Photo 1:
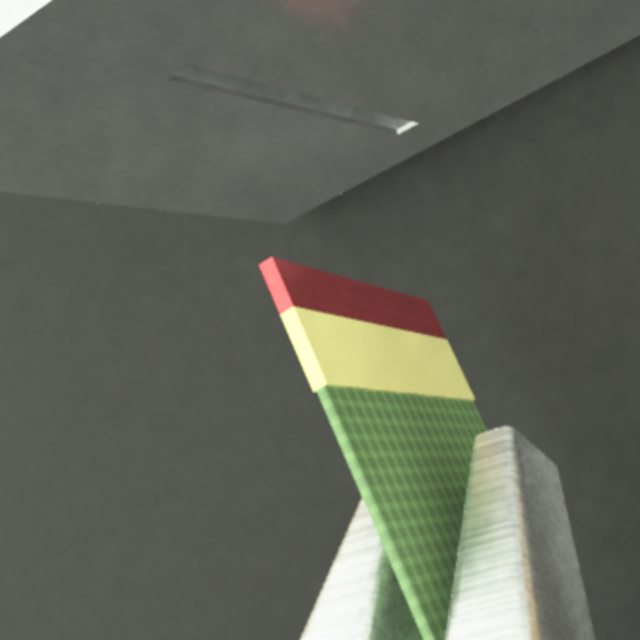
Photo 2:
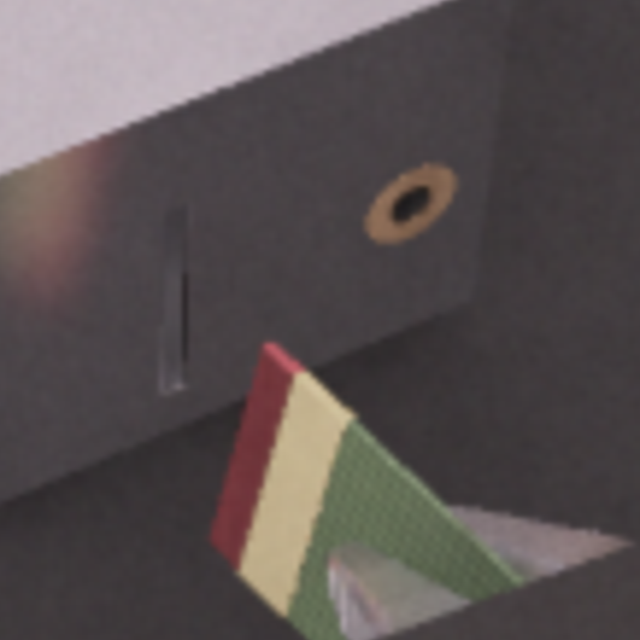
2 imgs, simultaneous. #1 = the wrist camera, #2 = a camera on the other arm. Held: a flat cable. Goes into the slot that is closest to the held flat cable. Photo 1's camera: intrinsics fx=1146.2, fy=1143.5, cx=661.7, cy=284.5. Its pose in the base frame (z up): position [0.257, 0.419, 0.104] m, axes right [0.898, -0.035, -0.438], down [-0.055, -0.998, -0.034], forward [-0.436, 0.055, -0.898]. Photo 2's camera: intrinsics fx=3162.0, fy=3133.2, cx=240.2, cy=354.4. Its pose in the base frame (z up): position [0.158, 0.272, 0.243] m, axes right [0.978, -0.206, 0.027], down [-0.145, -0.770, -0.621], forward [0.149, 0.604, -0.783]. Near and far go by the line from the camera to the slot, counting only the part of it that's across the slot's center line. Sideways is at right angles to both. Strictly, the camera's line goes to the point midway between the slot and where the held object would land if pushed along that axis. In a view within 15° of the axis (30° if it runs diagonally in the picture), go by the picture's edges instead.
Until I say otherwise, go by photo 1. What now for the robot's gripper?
Swing the flat cable's back end 8° left and 6° to the far side, pivoting on its tip. Turn it 12° counterclockwise, as seen from its back end. Shift the flat cable 2.8 mm to the near side. Then guide it straight in.

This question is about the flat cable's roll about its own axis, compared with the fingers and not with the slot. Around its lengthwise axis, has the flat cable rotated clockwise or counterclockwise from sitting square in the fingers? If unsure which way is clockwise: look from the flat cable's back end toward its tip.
Clockwise
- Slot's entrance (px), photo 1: [307, 104]
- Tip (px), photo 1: [354, 284]
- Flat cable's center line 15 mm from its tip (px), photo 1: [430, 454]
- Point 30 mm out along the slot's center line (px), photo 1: [409, 469]
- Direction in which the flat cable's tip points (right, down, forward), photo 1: [-0.45, -0.86, 0.25]
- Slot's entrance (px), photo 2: [175, 302]
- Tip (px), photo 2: [239, 444]
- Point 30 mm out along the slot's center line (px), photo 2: [357, 555]
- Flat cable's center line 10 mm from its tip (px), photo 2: [318, 520]
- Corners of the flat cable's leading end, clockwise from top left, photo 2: [262, 346], [272, 341], [218, 536], [208, 541]
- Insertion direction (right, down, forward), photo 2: [-0.50, -0.69, 0.53]
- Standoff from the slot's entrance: 14.5 mm
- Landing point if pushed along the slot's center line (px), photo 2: [155, 325]
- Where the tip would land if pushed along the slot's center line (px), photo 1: [308, 118]

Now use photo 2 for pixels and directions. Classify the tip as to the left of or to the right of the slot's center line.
Left

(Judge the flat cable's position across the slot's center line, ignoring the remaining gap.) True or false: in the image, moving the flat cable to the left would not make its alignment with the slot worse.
False
